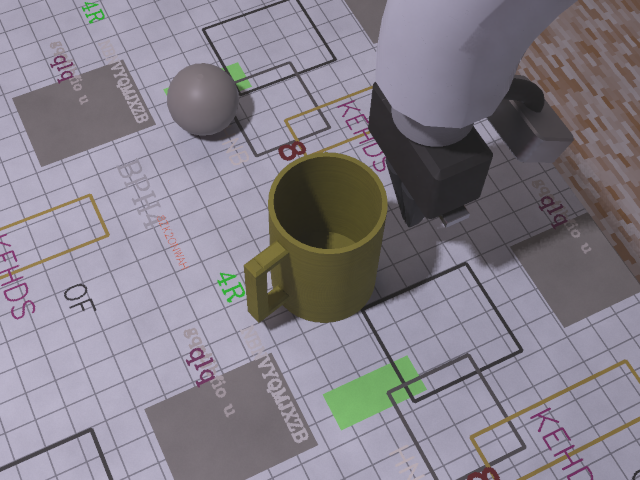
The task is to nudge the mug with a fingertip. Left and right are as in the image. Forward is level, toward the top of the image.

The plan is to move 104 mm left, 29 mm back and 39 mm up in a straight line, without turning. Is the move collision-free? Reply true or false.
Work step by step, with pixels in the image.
Path of the gripper's tip: (410, 220) to (264, 225)
Height above the table: 31 mm to 70 mm
After 15 mm, a finger hits the mug at (382, 186).
Answer: false
